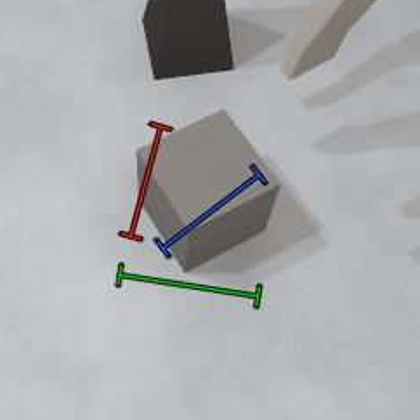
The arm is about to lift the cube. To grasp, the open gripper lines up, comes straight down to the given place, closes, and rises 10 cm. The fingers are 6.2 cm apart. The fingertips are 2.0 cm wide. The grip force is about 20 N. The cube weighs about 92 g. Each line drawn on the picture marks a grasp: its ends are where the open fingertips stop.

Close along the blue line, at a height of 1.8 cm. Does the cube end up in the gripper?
Yes
